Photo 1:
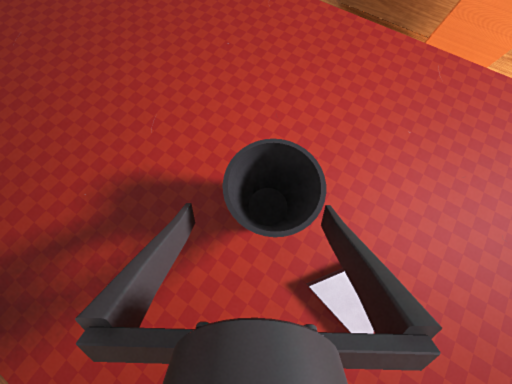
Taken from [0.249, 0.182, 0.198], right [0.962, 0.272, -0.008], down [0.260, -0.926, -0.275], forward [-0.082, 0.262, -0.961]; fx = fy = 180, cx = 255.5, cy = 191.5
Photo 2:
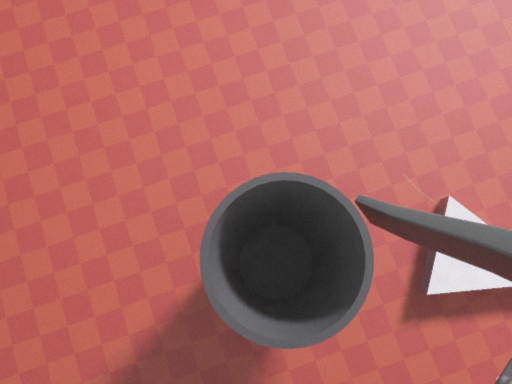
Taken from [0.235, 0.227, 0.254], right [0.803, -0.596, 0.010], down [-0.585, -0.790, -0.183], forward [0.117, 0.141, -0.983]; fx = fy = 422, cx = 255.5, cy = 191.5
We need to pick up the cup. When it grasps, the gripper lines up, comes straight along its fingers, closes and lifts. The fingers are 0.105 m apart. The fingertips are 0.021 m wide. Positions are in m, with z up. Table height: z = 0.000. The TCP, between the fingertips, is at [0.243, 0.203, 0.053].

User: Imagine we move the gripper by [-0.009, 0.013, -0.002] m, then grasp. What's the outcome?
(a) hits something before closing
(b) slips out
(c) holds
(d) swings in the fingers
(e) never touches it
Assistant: c
